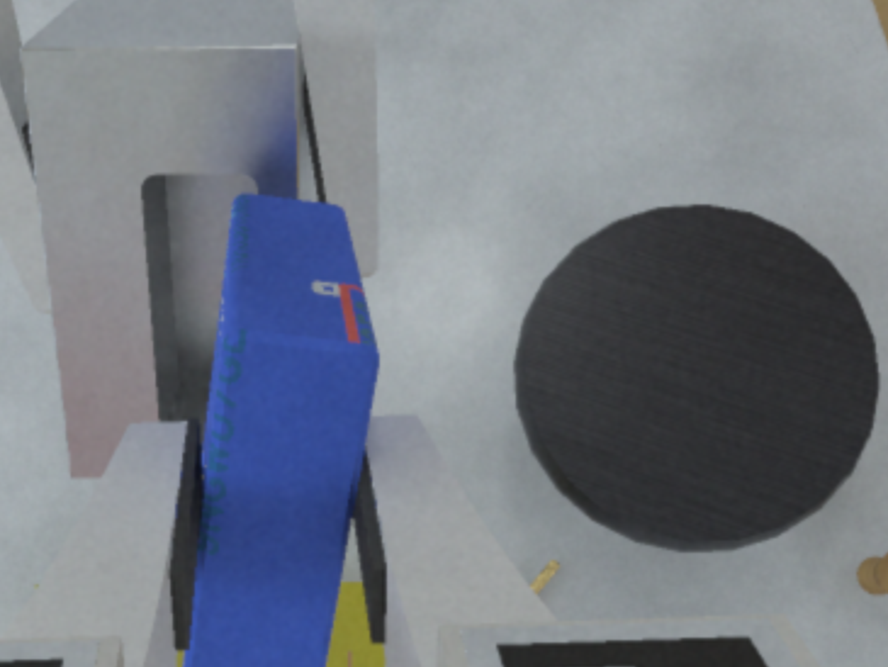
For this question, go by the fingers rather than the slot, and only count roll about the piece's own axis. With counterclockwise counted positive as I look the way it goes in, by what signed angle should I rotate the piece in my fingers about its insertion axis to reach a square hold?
9°
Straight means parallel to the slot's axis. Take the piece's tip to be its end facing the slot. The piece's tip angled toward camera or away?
away
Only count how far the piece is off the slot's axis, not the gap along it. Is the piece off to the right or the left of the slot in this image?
The right
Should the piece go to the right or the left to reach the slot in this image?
The left
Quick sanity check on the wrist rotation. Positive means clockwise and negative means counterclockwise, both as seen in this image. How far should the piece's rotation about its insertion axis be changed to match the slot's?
-9°
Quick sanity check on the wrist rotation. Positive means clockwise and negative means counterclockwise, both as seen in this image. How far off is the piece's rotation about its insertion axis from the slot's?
9°
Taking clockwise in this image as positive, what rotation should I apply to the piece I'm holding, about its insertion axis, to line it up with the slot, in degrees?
-9°
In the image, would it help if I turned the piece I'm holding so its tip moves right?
Yes
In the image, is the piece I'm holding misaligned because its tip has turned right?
No
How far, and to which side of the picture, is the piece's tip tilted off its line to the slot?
3° to the left
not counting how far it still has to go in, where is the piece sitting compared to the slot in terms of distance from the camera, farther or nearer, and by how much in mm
nearer, 2.2 mm
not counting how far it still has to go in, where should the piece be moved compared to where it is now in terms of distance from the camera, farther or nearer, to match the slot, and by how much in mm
farther, 2.2 mm
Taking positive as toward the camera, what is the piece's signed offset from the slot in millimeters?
+2.2 mm
